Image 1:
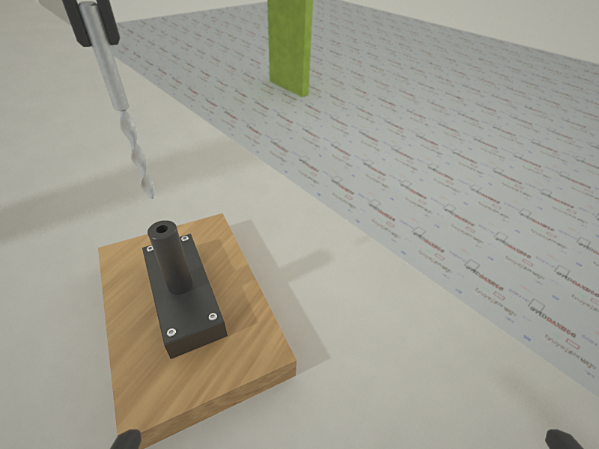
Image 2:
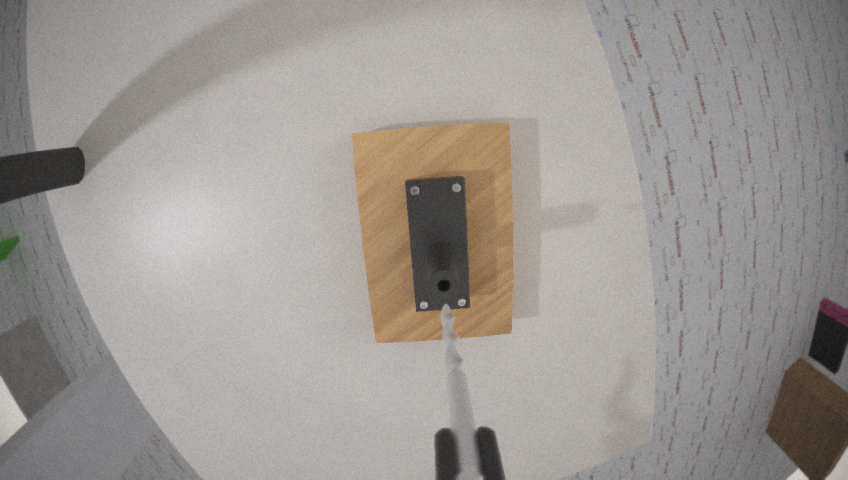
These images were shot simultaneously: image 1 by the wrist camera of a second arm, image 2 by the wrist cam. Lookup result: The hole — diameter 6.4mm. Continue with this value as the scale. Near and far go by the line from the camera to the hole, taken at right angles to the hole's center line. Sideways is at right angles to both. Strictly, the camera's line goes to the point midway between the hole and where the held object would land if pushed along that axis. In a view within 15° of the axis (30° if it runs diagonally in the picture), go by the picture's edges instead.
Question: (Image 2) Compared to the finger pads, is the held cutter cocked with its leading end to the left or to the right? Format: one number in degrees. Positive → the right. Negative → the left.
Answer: 0.0
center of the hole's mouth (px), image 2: (444, 285)
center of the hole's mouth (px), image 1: (161, 229)
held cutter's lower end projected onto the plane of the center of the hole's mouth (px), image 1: (162, 230)
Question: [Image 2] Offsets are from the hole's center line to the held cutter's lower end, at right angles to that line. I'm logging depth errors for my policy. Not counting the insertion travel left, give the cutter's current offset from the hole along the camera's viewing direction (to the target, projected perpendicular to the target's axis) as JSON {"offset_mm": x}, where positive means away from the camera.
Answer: {"offset_mm": 1.2}
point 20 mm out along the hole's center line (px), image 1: (152, 201)
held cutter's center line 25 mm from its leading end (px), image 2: (451, 341)
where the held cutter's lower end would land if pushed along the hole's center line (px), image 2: (444, 288)
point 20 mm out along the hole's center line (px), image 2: (446, 303)
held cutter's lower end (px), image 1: (150, 195)
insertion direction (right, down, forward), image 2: [0.00, -0.25, 0.97]
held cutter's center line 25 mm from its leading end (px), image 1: (136, 152)
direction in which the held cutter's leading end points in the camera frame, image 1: [-0.03, 0.73, 0.68]
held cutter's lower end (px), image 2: (447, 310)
